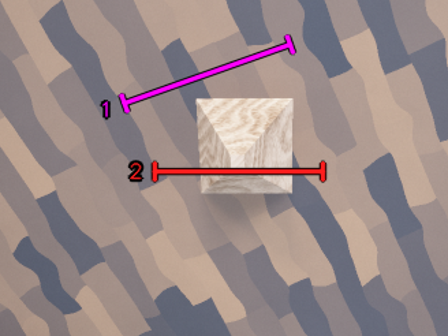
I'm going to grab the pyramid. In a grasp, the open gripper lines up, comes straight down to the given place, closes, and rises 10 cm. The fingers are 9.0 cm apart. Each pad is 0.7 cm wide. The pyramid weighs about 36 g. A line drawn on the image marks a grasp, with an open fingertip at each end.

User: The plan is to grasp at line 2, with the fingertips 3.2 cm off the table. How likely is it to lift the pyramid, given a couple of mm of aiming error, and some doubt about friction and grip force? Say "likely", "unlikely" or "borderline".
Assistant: likely
